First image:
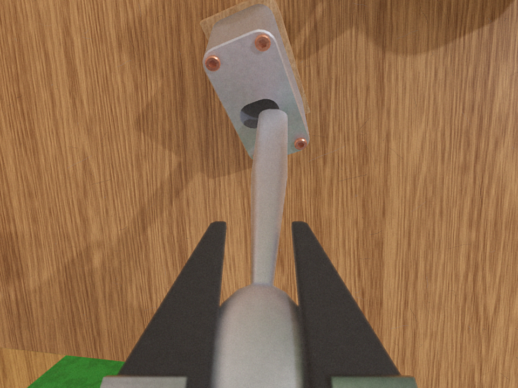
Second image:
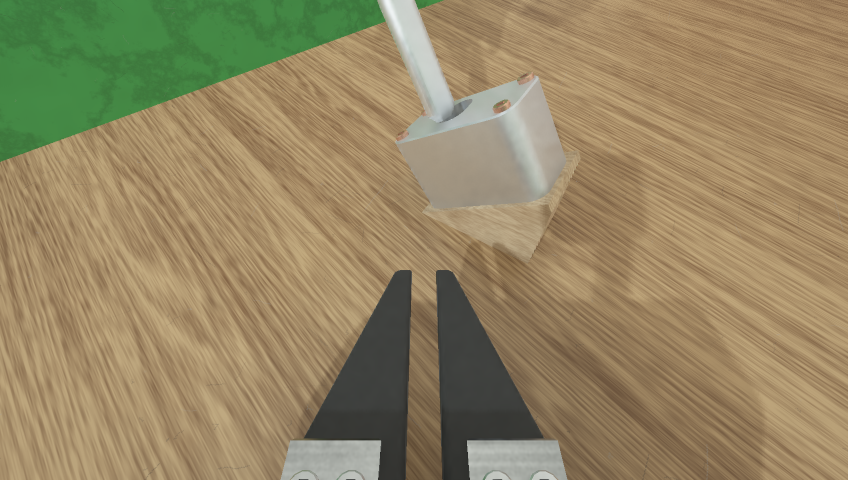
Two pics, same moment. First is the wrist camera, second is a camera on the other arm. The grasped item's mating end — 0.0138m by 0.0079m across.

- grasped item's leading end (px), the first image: (273, 113)
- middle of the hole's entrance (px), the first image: (259, 114)
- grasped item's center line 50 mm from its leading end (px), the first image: (268, 179)
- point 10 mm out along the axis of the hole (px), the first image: (259, 125)
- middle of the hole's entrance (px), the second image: (455, 110)
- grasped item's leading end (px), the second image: (444, 118)
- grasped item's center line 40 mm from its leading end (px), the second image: (404, 21)
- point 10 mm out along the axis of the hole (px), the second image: (445, 89)
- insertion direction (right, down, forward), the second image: [0.47, 0.74, 0.48]
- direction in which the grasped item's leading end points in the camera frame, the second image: [0.41, 0.77, 0.48]
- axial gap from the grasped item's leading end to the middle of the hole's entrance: 0.4 mm
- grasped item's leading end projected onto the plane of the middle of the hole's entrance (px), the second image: (445, 118)
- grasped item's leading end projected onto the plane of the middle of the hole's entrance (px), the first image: (273, 113)
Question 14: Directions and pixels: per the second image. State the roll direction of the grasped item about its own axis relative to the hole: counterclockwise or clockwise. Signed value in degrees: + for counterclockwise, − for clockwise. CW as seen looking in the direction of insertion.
-22
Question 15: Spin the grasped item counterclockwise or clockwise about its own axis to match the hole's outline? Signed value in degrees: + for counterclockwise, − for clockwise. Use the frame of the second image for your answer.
22
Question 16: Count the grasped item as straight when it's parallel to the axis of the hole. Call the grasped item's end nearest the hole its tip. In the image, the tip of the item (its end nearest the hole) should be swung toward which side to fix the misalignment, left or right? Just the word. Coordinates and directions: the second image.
right
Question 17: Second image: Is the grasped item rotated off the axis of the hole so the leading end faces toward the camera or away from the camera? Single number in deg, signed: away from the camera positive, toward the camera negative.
-1
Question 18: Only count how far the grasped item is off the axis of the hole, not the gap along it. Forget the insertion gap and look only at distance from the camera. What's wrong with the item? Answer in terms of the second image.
Too close to the camera.
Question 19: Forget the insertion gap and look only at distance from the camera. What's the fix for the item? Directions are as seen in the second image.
Move it away from the camera.
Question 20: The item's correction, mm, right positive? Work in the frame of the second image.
5.5 mm
